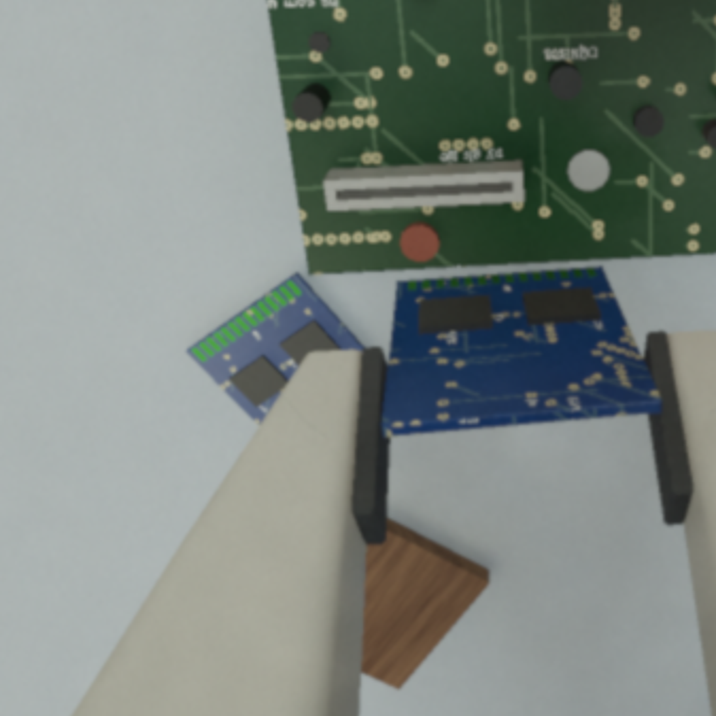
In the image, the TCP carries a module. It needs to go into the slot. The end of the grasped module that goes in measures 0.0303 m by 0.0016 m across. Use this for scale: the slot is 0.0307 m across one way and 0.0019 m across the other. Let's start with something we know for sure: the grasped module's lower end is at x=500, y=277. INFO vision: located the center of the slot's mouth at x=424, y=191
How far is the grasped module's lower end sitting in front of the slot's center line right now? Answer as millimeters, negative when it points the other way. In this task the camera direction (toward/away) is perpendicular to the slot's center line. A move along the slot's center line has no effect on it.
-3
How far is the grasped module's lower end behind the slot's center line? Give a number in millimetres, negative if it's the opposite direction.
3
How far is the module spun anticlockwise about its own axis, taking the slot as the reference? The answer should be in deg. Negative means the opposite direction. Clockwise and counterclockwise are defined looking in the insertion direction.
0
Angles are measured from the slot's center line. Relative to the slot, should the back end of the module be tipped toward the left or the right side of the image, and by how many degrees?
Toward the left side, 3 degrees
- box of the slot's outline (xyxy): [334, 181, 513, 200]
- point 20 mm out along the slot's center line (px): x=416, y=230
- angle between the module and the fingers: 29°
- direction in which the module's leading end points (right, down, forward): [-0.12, -0.41, 0.90]
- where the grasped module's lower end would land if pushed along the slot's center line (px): x=499, y=214
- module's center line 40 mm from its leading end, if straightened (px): x=504, y=420
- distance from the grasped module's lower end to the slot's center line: 14 mm
